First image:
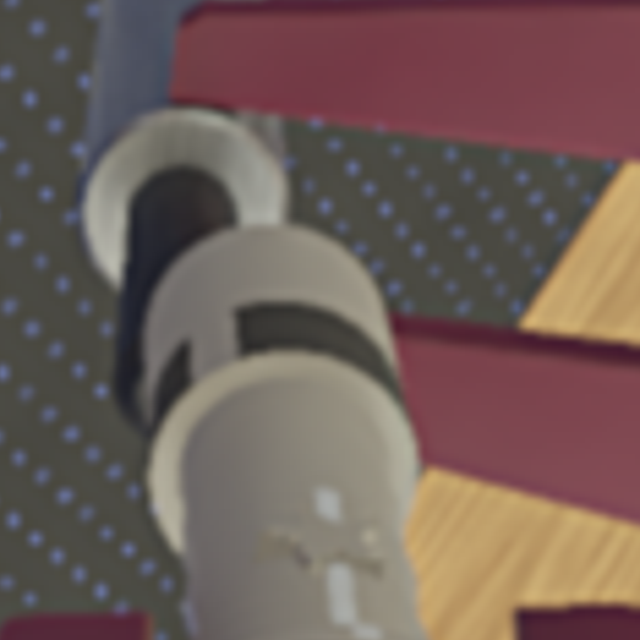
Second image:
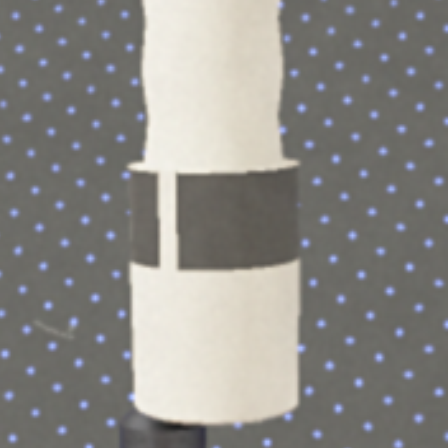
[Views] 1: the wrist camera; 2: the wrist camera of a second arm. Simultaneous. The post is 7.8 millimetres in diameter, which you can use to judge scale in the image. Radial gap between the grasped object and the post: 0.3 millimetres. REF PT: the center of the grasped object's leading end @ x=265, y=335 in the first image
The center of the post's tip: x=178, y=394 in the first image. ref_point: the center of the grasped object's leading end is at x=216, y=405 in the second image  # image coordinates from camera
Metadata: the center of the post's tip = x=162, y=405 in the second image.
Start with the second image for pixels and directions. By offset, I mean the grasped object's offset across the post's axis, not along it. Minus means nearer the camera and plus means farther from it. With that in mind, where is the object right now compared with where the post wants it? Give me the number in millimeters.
-4.4 mm
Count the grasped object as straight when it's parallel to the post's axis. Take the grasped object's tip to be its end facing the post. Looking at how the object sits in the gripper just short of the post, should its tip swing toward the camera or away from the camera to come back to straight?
Its tip should swing 2° toward the camera.
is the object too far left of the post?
no
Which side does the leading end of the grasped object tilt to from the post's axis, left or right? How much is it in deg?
1 degree right
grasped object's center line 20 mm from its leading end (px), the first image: x=284, y=476
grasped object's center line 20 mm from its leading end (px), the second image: x=213, y=164
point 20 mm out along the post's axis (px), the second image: x=162, y=172
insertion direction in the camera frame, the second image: [0.00, 0.96, 0.29]
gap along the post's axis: 0.9 mm
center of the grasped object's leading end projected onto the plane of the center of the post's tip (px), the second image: x=216, y=416
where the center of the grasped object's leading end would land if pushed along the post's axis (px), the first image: x=265, y=329
